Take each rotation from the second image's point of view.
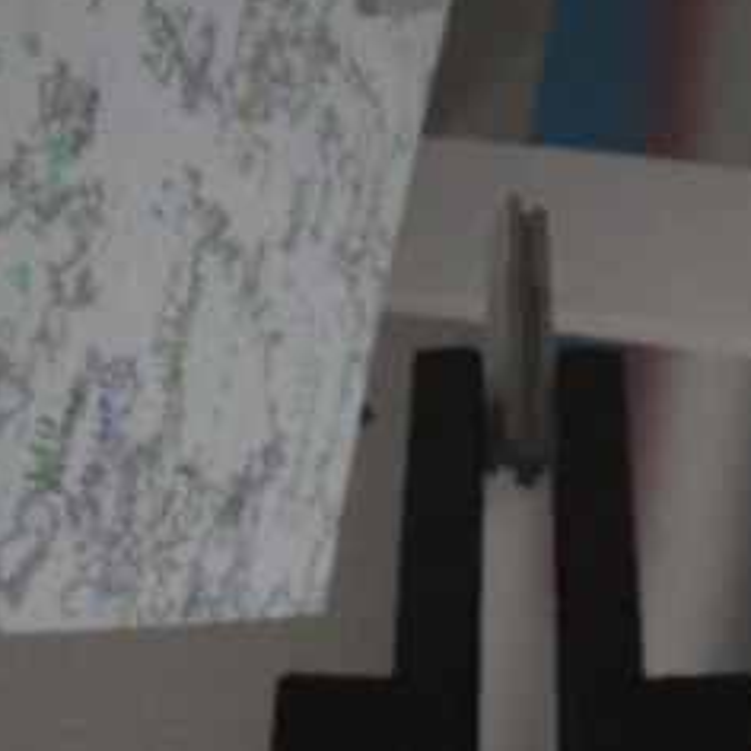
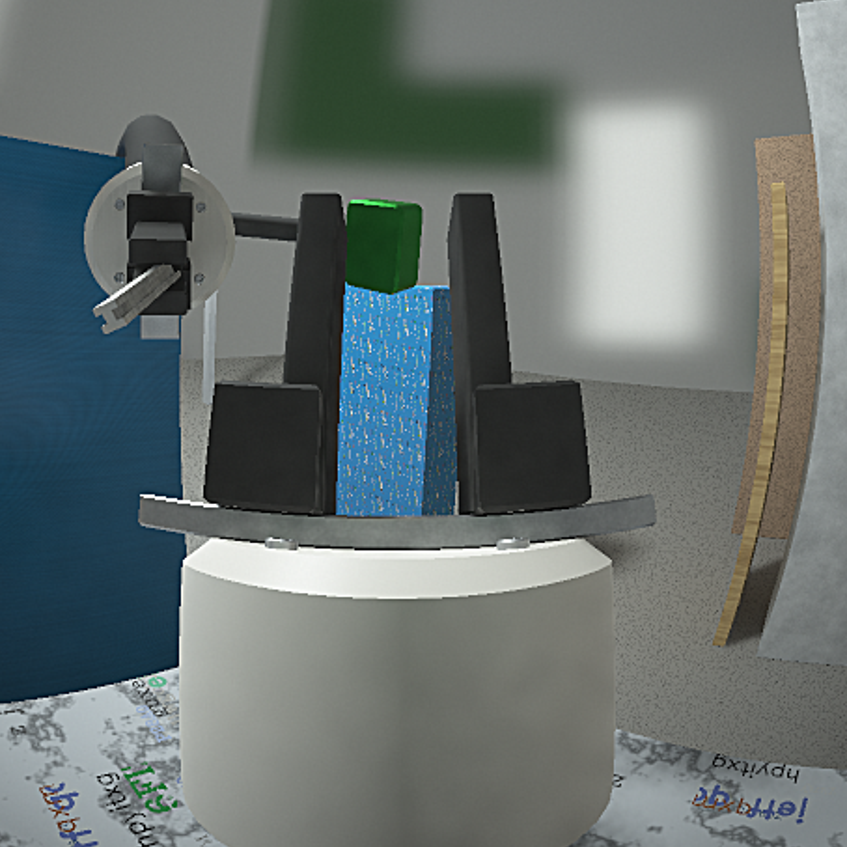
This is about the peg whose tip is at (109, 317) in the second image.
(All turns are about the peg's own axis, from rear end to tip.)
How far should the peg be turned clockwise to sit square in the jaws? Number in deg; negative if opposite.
28

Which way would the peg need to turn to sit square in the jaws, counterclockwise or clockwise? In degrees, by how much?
Clockwise, 28 deg
